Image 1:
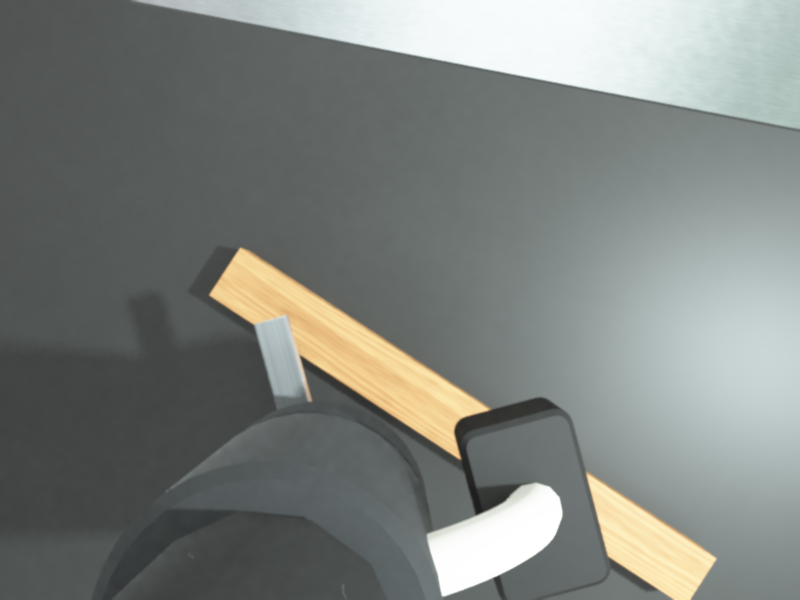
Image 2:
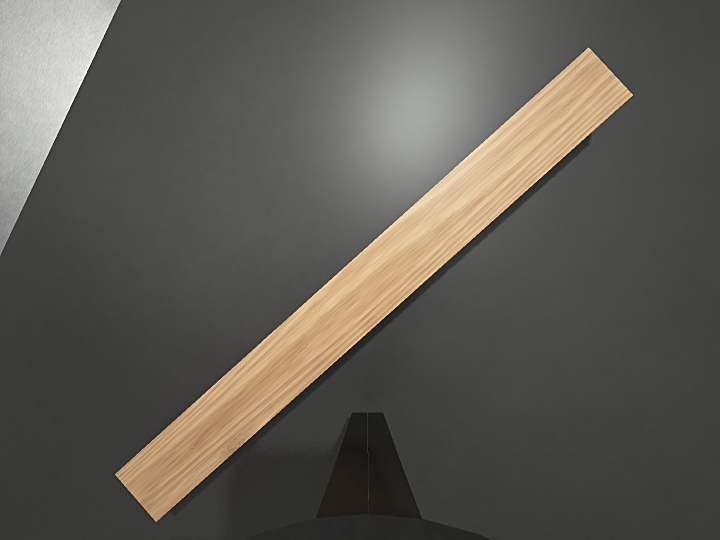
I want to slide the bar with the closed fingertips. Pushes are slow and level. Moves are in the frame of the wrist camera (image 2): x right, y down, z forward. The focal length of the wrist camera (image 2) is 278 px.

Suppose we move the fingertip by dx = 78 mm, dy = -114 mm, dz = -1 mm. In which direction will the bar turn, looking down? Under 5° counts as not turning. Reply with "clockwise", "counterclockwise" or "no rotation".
no rotation

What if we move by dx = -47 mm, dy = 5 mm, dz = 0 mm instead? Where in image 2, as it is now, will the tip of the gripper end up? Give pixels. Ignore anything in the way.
(258, 430)

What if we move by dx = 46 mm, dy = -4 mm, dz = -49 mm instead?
(551, 506)

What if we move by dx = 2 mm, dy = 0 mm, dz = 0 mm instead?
(372, 419)
